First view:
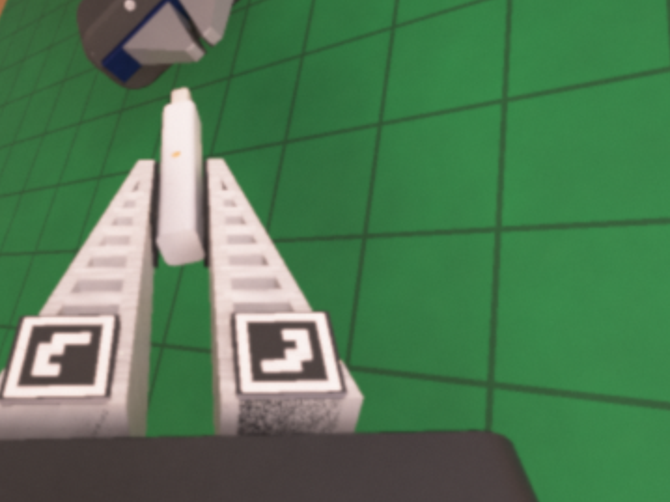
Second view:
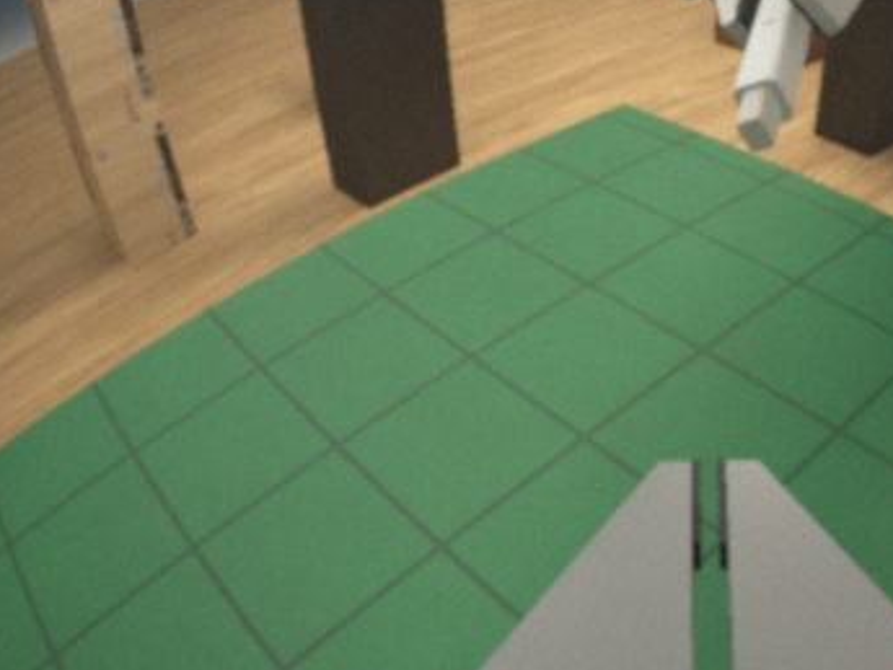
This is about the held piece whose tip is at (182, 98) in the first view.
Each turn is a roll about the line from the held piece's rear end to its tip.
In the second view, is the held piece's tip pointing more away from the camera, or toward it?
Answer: toward
